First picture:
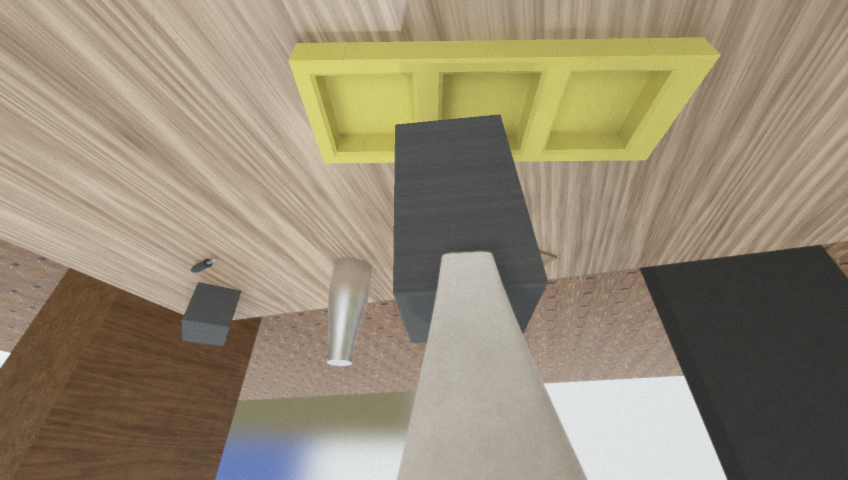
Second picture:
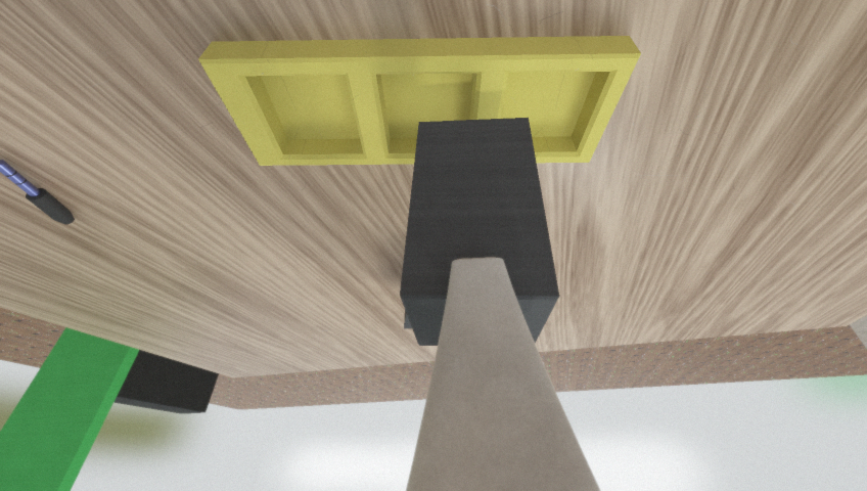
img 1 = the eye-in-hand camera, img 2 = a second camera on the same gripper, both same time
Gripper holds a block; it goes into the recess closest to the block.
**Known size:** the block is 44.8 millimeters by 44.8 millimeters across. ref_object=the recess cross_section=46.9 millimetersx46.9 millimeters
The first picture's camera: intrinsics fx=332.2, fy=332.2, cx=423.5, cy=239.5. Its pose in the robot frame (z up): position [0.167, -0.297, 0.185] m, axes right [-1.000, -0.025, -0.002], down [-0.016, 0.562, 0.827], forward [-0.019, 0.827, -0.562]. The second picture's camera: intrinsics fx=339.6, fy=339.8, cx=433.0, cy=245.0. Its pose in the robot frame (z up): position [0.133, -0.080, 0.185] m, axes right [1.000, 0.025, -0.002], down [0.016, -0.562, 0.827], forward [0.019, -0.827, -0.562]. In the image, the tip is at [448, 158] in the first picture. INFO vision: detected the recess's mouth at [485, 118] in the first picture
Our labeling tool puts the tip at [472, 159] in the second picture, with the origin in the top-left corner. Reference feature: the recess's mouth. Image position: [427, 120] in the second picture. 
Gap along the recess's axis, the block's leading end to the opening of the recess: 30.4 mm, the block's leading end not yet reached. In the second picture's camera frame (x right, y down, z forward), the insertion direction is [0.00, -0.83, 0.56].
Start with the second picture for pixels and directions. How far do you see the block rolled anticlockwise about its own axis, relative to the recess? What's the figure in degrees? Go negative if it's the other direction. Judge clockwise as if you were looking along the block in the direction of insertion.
+4
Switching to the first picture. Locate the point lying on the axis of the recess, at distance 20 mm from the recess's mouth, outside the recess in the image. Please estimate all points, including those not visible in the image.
[489, 143]
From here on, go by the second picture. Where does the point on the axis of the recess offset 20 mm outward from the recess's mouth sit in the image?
[427, 145]
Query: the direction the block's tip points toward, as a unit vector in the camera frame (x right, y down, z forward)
[0.05, -0.83, 0.55]
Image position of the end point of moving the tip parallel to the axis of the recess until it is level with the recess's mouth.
[468, 119]
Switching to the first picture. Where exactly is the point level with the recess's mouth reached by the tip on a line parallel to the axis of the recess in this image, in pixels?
[446, 119]
